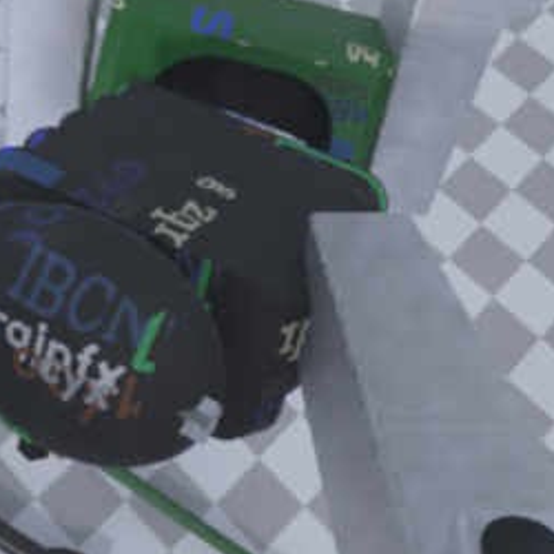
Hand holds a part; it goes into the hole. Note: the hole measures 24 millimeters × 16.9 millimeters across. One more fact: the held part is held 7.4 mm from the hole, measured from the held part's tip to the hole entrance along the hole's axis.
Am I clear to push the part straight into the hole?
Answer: No. Swing the part's rear end 22° right and 11° away from the camera, pivoting on its tip. Shift the part 2 mm left and 3 mm towards the camera. Then guide it straight in.

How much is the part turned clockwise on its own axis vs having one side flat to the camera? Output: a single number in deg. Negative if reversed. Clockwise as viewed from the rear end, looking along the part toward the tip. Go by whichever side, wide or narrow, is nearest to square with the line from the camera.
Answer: -29

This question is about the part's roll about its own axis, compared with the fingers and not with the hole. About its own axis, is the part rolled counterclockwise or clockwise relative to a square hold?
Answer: Clockwise
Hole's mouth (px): x=235, y=125
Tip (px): x=255, y=172
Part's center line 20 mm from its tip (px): x=185, y=233
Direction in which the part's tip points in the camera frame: [0.43, -0.18, 0.88]
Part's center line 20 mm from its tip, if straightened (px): x=264, y=267
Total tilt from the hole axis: 25°
